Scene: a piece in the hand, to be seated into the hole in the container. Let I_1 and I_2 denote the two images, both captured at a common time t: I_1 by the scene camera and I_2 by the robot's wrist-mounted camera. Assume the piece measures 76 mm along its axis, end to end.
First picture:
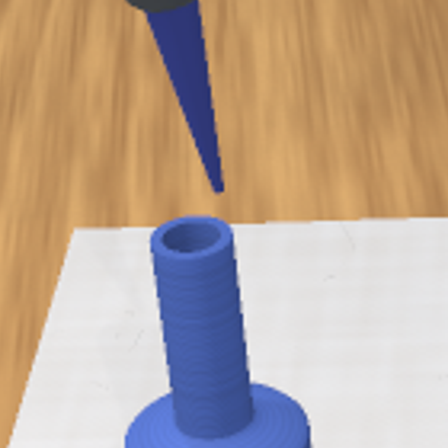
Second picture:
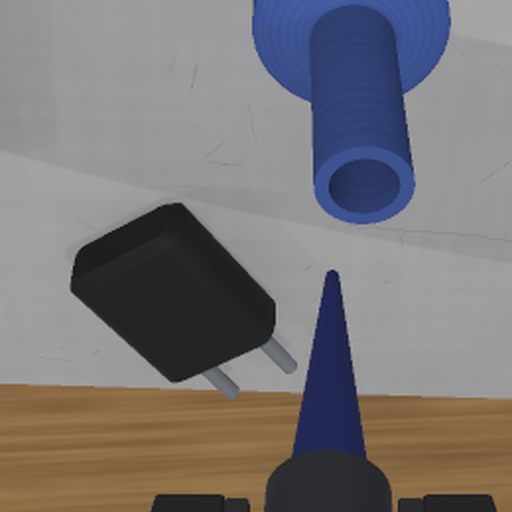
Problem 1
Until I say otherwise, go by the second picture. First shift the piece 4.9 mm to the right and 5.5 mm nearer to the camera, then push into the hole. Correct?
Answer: No. Swing the piece's rear end 2 degrees to the right and 6 degrees further from the camera, pivoting on its leading end. Then make that move, and slide it straight in.
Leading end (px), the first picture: (218, 190)
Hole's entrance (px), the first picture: (191, 236)
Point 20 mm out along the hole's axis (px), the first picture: (176, 127)
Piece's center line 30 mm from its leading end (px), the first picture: (175, 22)
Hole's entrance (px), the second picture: (364, 186)
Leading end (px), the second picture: (332, 275)
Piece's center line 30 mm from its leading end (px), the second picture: (329, 451)
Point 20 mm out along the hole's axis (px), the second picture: (373, 294)
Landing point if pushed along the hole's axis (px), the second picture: (330, 219)
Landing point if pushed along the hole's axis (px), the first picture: (225, 249)
